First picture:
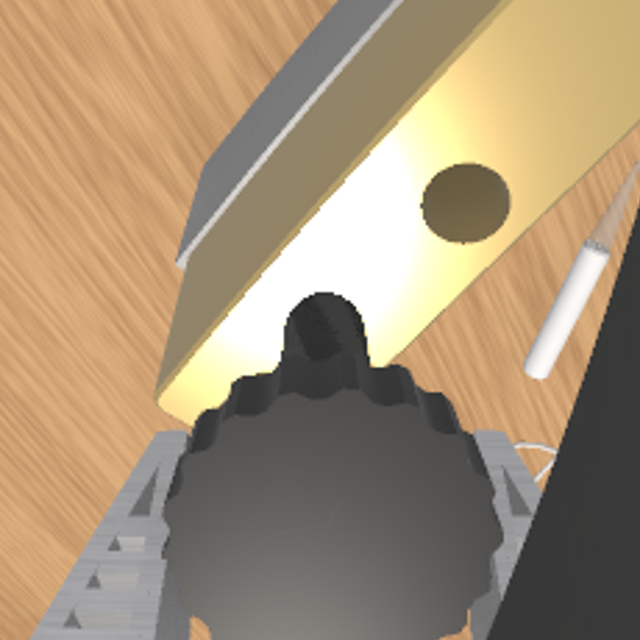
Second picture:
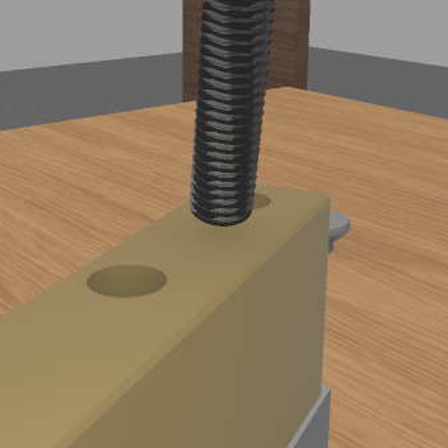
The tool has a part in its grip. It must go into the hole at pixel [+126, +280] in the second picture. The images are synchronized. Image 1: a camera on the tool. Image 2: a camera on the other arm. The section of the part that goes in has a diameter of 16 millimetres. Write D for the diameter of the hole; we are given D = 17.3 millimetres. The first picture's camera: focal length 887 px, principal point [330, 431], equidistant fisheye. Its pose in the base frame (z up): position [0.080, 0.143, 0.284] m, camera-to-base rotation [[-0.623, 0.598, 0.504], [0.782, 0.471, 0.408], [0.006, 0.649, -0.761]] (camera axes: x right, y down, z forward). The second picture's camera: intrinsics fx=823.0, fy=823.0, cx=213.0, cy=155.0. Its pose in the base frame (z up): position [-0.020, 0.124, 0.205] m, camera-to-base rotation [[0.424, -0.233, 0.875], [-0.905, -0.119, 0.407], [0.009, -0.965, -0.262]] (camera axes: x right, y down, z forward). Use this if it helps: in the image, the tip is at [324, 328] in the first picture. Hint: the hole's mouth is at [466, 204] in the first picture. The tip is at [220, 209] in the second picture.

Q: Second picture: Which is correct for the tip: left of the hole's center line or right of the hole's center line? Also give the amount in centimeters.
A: 2.16 cm right
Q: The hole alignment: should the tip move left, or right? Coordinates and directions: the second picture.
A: Left
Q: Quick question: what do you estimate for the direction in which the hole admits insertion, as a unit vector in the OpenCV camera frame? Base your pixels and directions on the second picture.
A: [-0.01, 0.97, 0.26]
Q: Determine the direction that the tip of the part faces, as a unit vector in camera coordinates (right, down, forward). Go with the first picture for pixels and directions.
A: [-0.02, -0.40, 0.92]
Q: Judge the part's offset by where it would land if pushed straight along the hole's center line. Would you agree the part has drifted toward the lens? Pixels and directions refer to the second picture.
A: No
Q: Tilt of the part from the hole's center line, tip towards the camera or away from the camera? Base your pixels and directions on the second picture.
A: Away
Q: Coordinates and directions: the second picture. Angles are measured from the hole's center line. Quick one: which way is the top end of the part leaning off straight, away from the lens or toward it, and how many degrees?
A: Toward the lens, 16°
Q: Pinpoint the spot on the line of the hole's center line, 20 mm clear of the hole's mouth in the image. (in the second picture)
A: [125, 191]
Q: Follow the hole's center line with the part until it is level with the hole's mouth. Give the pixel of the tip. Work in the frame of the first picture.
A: [324, 312]
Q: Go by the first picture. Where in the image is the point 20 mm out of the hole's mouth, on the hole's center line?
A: [481, 255]
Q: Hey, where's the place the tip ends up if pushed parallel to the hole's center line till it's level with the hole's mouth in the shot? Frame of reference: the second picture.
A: [220, 232]
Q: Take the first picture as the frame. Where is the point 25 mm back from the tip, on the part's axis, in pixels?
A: [326, 371]
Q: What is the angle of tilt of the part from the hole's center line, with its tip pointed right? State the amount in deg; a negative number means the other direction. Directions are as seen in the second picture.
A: -3
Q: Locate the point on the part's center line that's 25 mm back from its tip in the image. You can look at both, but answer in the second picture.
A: [228, 121]
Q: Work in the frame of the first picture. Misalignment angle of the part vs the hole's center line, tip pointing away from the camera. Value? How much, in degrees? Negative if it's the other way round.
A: 16
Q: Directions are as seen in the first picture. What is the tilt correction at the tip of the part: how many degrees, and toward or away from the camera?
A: 16° toward the camera
